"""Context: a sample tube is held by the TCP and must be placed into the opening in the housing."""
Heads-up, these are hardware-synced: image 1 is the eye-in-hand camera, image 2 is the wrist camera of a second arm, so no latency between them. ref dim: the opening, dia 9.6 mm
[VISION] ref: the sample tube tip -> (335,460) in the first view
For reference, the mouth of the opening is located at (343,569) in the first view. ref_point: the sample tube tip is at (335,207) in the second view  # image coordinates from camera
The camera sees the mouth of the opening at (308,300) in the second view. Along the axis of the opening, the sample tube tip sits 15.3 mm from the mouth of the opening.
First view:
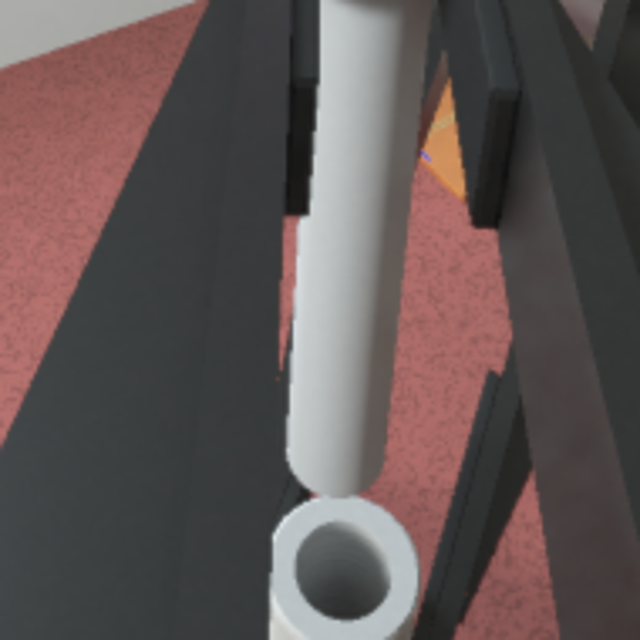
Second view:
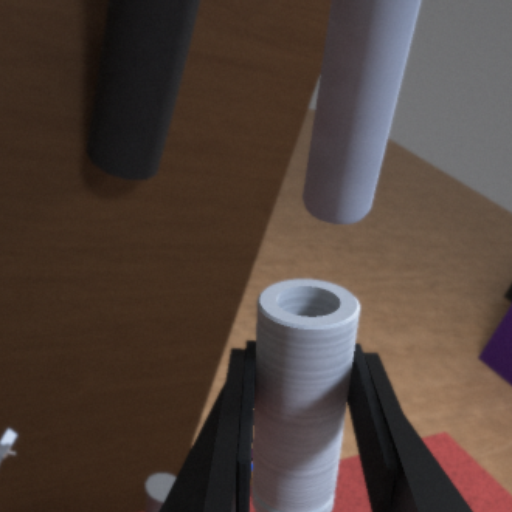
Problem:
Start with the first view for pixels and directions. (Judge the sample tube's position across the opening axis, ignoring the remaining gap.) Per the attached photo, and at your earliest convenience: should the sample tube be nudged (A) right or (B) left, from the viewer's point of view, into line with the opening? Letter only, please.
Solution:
A

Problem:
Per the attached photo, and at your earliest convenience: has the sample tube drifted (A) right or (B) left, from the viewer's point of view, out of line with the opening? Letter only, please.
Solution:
B

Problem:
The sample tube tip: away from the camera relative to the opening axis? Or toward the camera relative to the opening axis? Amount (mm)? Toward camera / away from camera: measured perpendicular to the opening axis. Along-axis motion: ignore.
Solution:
2.9 mm away

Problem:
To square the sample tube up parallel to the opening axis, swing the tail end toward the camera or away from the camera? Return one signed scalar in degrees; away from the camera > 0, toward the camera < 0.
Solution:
-12.3

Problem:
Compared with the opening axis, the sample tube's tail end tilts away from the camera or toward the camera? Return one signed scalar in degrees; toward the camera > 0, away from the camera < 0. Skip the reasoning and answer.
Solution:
-12.3
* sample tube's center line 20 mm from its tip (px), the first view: (347,298)
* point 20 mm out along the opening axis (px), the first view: (353,468)
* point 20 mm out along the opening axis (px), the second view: (319,165)
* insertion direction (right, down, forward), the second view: [-0.02, 0.82, 0.57]
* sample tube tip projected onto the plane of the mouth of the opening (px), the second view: (325,309)
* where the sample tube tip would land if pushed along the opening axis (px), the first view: (328,537)
